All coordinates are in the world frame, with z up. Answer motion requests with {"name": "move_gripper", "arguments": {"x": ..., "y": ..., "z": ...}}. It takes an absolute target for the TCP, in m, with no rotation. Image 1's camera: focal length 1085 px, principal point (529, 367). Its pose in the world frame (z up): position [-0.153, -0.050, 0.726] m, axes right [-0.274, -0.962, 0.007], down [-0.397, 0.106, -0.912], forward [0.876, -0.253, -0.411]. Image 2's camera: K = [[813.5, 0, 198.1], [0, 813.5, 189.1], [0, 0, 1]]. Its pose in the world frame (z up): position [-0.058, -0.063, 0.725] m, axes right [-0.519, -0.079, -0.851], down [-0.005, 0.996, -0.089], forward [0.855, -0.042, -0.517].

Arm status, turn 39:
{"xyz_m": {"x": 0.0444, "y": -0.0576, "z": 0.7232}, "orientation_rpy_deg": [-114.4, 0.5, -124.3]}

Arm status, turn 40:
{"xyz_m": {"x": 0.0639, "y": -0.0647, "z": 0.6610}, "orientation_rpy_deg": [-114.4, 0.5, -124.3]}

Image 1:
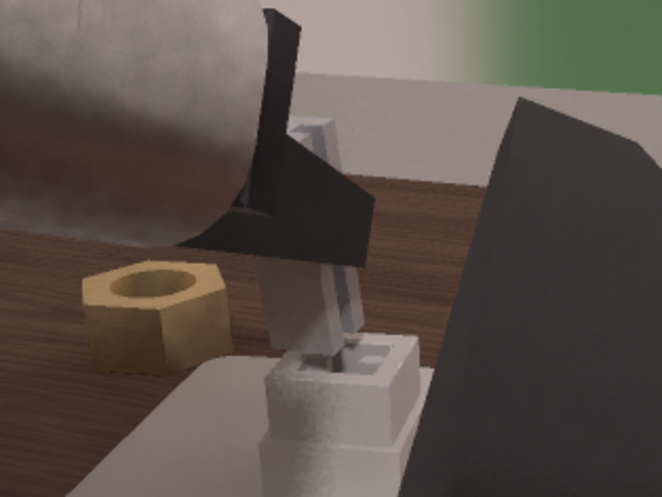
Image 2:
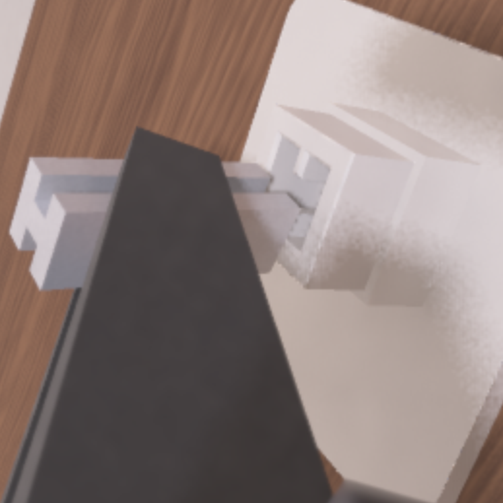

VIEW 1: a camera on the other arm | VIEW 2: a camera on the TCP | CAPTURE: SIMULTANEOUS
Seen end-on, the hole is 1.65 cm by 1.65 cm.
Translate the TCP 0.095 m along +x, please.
{"name": "move_gripper", "arguments": {"x": 0.1589, "y": -0.0647, "z": 0.6610}}
